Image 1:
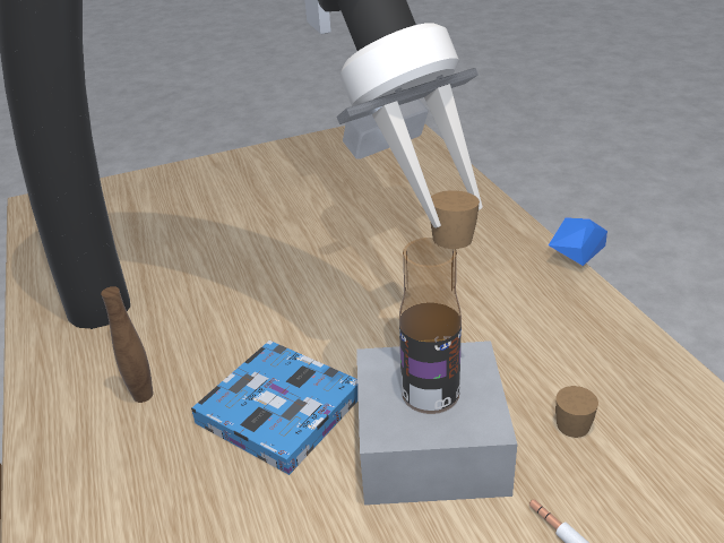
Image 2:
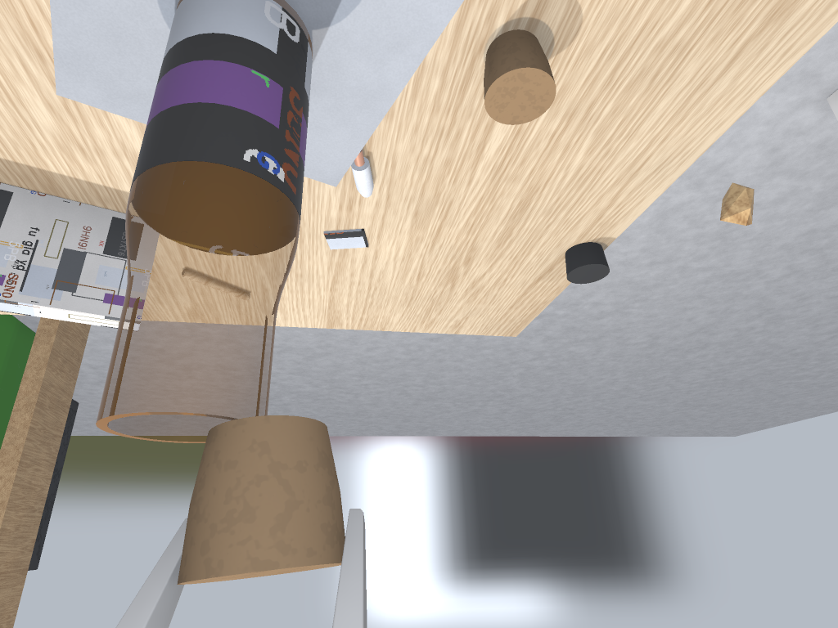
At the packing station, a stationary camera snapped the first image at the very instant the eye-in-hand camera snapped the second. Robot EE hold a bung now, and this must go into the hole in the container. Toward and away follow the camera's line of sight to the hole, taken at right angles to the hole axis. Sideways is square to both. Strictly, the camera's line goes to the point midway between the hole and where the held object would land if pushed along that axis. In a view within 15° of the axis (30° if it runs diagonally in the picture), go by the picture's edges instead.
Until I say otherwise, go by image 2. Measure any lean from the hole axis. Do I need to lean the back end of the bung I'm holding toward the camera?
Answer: No.
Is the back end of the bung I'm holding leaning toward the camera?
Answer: Yes.
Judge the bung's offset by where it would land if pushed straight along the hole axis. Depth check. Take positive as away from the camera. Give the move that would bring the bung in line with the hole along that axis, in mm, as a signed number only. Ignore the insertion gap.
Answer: +7.9
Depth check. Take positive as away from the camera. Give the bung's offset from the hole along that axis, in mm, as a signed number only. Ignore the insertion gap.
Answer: -7.9
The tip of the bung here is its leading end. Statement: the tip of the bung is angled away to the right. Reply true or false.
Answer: false
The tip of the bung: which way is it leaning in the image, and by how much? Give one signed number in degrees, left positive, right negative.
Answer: 3°
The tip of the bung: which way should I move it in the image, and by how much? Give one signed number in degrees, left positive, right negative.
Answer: -3°
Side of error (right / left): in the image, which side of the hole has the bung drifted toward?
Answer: Right
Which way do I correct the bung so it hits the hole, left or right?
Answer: left
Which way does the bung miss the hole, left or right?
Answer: right
